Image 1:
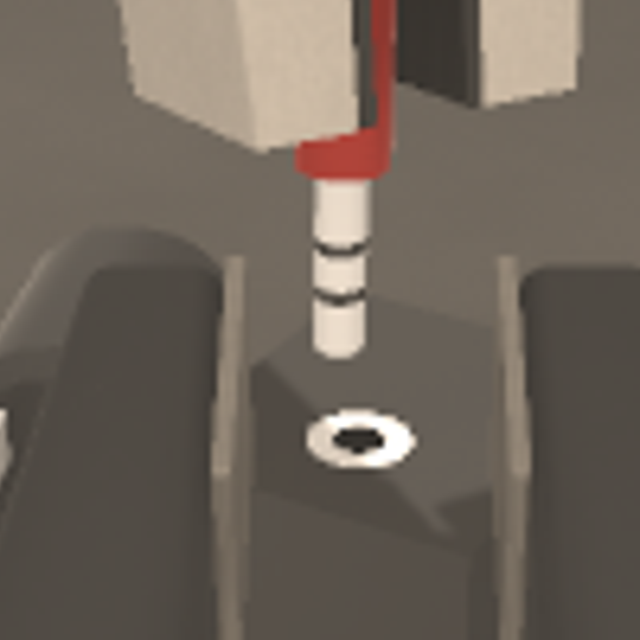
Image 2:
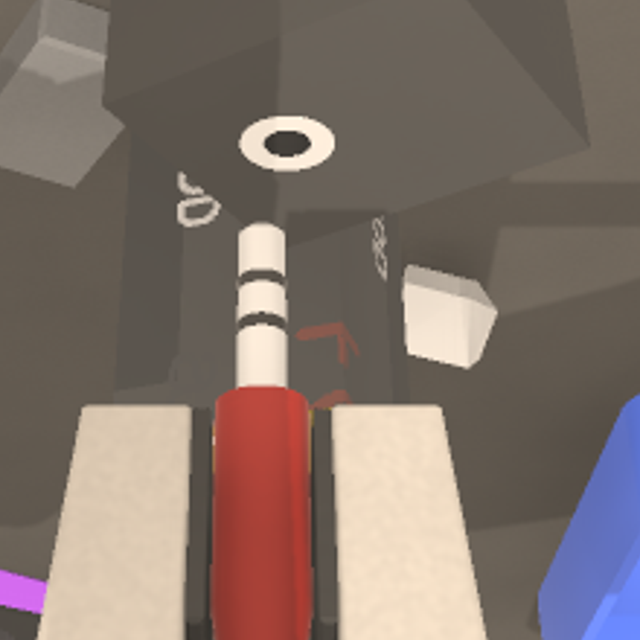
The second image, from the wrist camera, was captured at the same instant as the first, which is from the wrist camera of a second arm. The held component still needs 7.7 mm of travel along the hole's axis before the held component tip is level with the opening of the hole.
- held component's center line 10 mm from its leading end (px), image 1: (341, 216)
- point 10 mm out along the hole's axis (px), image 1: (362, 312)
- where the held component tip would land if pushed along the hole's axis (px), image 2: (261, 145)
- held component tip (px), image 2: (261, 231)
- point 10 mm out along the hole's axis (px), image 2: (288, 255)
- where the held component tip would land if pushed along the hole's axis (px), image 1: (336, 448)
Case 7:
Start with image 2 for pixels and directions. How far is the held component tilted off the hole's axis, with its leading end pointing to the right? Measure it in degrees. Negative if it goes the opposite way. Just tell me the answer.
0.0
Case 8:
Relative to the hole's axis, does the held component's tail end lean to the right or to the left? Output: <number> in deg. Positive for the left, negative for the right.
0.0
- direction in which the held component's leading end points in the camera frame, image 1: [-0.02, 0.94, 0.35]
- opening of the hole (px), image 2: (287, 143)
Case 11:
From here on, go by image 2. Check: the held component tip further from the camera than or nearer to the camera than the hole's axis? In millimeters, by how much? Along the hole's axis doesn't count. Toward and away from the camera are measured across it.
0.3 mm further
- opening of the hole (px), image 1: (359, 440)
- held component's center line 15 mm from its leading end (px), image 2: (261, 420)
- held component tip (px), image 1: (338, 349)
